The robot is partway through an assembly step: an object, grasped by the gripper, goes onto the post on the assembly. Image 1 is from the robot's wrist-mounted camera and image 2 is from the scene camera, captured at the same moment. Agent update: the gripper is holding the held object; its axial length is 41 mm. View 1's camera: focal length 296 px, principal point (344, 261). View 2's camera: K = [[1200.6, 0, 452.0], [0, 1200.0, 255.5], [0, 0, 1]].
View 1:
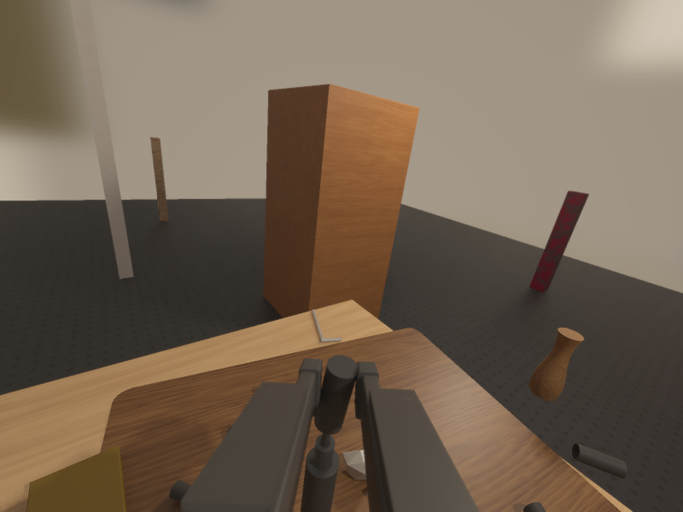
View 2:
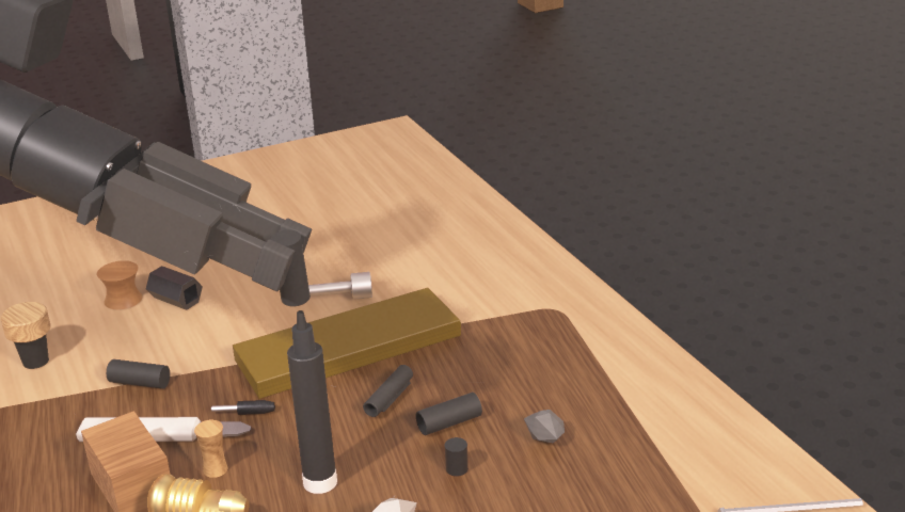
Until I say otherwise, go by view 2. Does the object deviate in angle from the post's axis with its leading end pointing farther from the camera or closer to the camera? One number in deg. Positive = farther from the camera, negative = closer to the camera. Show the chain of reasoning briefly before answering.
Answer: If it were straight, the object would be seen about 59° from end-on
It's seen about 55° from end-on
Its top leans 59 - 55 = 4° closer to the camera, so its leading end points farther from the camera
=> 4
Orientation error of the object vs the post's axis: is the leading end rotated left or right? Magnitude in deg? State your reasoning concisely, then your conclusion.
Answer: Leading end at (295, 298)
30 mm back along its center line: (288, 254)
If it were straight, that would be at (290, 252)
The difference has a component of 2.1 px left
At about 1.82 px/mm, that's 2.1 / 1.82 = 1.2 mm
Its top leans asin(1.2 / 30) = 2° that way, so its leading end points right
=> Right, 2°
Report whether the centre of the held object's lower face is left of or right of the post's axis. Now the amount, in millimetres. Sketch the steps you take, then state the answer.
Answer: Leading end at (295, 298), post at (300, 312)
Gap along the axis ≈ 9.2 mm
Pushed straight on, it lands at (297, 311)
Its miss has a component of 2.8 px left
Scale that way ≈ 1.77 px/mm
Offset = 2.8 / 1.77 = 1.6 mm
=> Left, 1.6 mm
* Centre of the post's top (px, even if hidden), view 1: (327, 430)
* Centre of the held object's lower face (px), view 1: (328, 421)
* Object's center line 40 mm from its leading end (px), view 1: (342, 367)
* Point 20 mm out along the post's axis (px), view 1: (330, 405)
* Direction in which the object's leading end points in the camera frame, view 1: [-0.20, 0.90, 0.38]
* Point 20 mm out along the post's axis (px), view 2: (296, 282)
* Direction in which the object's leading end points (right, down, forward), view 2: [0.06, 0.83, 0.56]
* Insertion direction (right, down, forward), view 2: [0.04, 0.87, 0.49]
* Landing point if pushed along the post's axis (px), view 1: (326, 432)
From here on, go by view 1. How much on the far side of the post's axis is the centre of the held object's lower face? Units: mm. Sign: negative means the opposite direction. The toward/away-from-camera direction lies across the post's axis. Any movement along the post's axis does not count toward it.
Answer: -1.7
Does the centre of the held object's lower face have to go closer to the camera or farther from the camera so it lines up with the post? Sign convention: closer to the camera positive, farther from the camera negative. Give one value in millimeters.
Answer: -1.7
